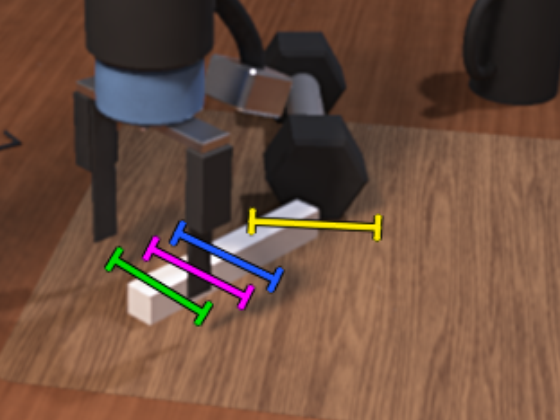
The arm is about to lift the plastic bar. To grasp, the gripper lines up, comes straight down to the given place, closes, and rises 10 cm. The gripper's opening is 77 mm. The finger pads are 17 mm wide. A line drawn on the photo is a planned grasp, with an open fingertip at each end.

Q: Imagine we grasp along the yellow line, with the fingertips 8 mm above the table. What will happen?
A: It slips out as the fingers close.
